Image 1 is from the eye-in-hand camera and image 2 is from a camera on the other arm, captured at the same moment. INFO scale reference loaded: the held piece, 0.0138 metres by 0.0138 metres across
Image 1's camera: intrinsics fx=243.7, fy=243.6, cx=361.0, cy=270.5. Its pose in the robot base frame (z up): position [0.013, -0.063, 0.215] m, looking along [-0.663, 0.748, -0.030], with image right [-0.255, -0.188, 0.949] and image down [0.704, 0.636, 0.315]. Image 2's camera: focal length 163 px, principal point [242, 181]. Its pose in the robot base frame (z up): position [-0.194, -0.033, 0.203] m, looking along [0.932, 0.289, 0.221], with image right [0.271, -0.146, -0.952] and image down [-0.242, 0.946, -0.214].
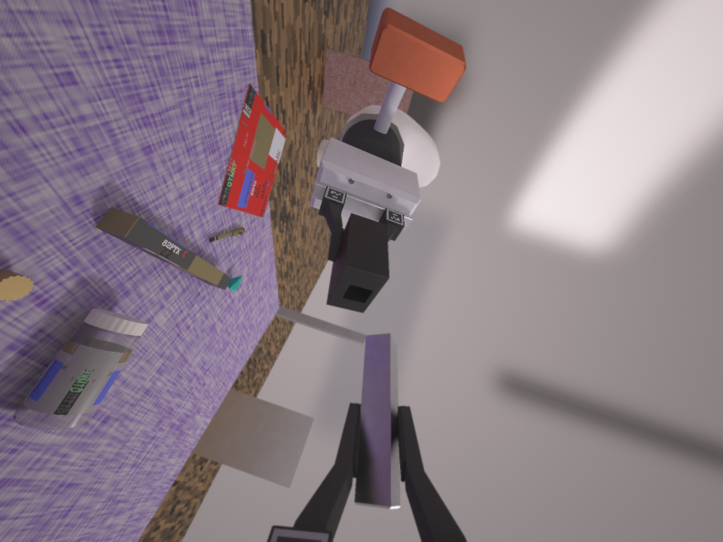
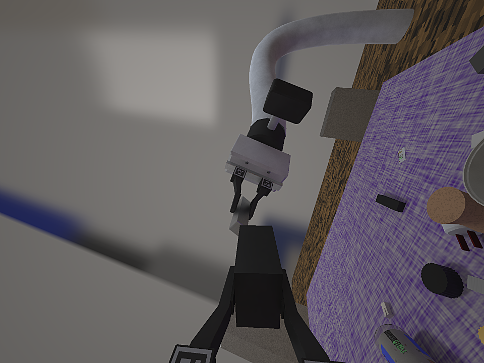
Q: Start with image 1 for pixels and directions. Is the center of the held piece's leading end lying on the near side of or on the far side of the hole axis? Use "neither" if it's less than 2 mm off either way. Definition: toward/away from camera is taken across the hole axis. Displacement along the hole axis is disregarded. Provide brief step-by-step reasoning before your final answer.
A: Image 1: tip at [381, 339], hole at [357, 294]
Image 2: tip at [238, 229], hole at [253, 248]
Let g be the gap along the axis, d the offset away from image 1's camera, and s the offset to the right in image 1
s ≈ 14.6 mm
In image 1 it looks 24.0 mm out along the axis: 0.82 g + 0.58 d - 0.03 s = 24.0
In image 2 it looks 17.6 mm out along the axis: 0.62 g - 0.72 d + 0.29 s = 17.6
Solving: g = 26.7 mm, d = 4.4 mm
=> Far side

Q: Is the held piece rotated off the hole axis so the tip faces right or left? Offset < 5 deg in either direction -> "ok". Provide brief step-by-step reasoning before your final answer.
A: Tip at [381, 339]
50 mm back along its center line: [379, 450]
If it were straight, that would be at [383, 450]
The difference has a component of 4.1 px left
At about 2.38 px/mm, that's 4.1 / 2.38 = 1.7 mm
Its rear end leans asin(1.7 / 50) = 2° that way, so its tip points right
=> ok

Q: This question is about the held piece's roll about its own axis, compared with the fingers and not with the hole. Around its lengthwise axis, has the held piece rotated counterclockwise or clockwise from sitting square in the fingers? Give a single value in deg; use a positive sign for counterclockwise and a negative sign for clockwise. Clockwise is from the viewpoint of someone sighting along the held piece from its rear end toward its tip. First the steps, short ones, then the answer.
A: Across its tip, its midline runs from [371, 340] to [392, 338]
Square in the fingers, that would run from [370, 338] to [393, 339]
So it's rolled about 17° counterclockwise
=> +17
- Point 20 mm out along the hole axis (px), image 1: [355, 323]
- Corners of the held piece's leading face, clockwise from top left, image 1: [367, 335], [389, 332], [395, 343], [374, 345]
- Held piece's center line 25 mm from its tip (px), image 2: [240, 217]
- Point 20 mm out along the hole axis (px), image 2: [253, 234]
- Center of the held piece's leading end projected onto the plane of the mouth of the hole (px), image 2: [235, 246]
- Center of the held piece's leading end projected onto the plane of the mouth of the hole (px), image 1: [381, 299]

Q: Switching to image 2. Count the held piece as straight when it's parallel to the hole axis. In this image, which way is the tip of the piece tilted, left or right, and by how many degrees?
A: Left, 2 degrees

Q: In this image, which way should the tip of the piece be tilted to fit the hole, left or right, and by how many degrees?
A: Right, 2 degrees
